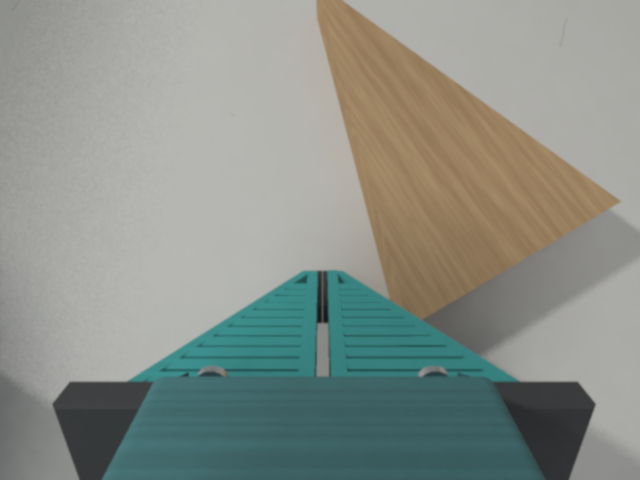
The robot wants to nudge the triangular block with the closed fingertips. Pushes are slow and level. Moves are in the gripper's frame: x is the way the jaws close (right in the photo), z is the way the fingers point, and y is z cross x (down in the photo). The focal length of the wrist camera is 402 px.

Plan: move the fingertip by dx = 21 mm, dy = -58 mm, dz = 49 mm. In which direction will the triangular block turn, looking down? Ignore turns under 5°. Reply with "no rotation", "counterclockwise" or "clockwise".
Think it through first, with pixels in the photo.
The push goes from (322, 278) to (380, 69).
In the photo, it goes mostly up.
The center of mass is at (434, 165).
The push's line passes left of the center of mass.
Pushing up, left of the center of mass, turns it clockwise.
Answer: clockwise
